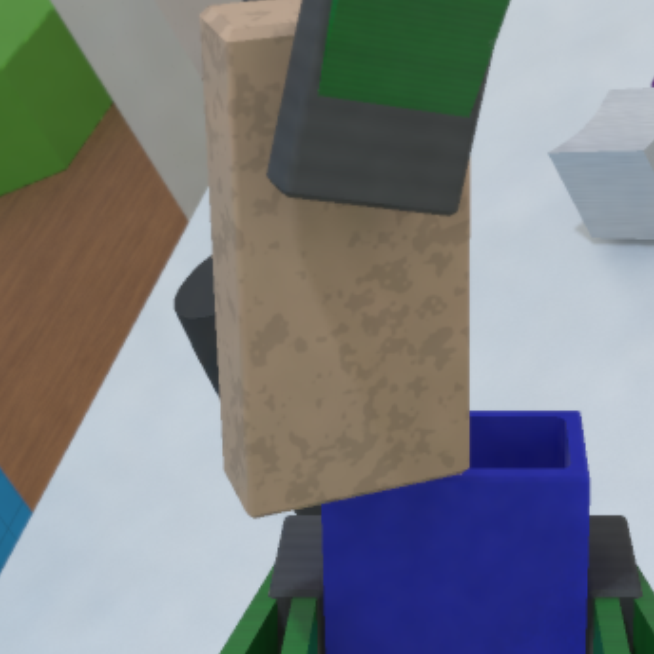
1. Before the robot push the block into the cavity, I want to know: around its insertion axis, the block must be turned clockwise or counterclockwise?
Clockwise
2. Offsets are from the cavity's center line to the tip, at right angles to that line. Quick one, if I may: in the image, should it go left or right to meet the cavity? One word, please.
right
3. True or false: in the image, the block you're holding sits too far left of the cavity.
True
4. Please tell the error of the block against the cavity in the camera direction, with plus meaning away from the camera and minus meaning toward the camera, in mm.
-9.8 mm
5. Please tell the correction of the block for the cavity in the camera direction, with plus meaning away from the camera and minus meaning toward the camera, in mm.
+9.8 mm
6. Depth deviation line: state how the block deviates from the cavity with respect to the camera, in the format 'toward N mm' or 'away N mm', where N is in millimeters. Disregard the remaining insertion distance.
toward 9.8 mm
